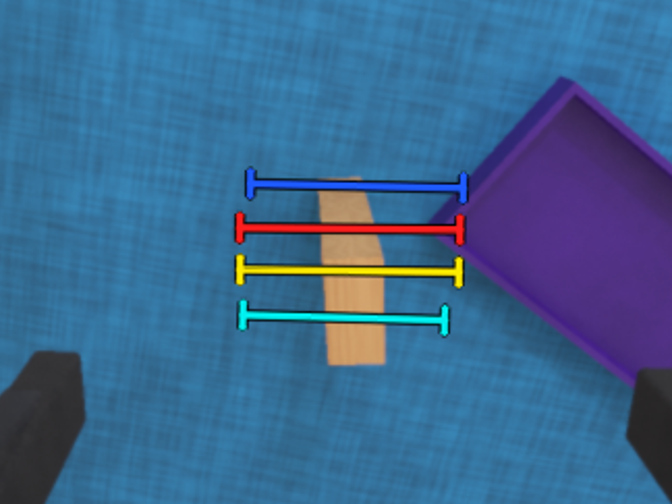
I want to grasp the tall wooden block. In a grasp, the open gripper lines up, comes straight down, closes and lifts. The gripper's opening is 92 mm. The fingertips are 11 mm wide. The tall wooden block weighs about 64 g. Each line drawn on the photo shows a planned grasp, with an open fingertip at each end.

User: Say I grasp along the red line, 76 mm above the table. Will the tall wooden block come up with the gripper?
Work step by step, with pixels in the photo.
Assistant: Open fingertips: [239, 227] and [459, 229]
Way in: clear.
The fingers overlap it by 28 mm from their tips.
Width at the pads: 22 mm
Once gripped, the pads press on it head-on.
Weight: about 64 g
Center of mass: [346, 258], 22 mm horizontally from the middle of where it's gripped
The pads can hold that.
Answer: Yes
